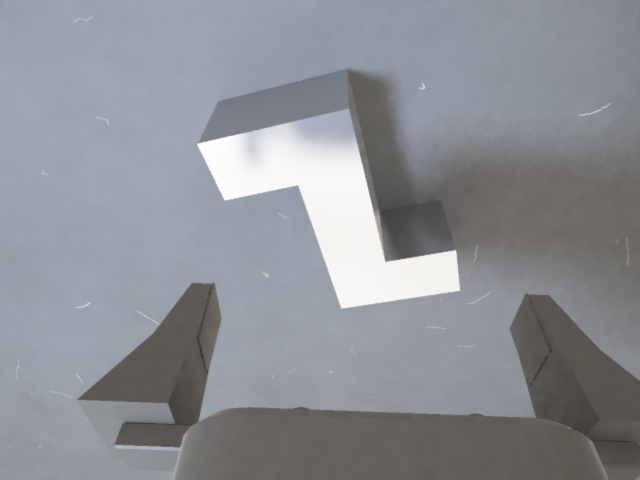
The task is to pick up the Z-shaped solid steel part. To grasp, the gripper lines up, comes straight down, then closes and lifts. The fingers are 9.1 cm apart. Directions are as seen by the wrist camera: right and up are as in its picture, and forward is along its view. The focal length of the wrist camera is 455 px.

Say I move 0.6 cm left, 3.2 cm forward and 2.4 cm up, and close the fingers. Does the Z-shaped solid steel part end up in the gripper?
No.

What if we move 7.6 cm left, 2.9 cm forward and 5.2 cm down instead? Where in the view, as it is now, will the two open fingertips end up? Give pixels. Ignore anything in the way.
(29, 432) and (275, 441)

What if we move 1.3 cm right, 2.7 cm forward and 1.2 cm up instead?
(271, 258) and (522, 266)

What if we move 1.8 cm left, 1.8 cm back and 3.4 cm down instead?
(134, 438) and (477, 452)

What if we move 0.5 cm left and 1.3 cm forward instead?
(212, 296) and (486, 305)

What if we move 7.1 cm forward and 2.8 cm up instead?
(252, 219) and (449, 226)

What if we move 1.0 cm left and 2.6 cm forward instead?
(207, 291) and (459, 300)

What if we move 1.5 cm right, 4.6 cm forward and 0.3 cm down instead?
(281, 293) and (505, 301)
